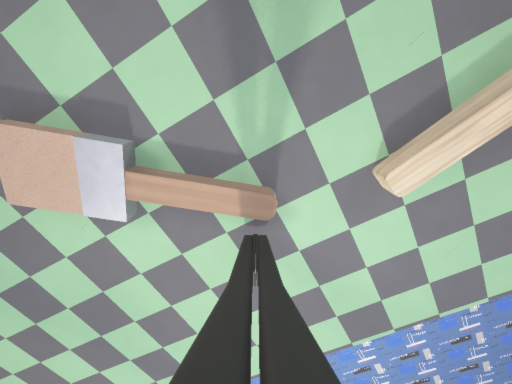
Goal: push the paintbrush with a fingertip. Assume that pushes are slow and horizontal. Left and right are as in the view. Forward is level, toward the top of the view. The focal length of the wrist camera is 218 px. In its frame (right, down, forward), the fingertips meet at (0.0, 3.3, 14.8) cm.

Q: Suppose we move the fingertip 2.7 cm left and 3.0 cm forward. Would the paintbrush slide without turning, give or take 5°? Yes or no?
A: No
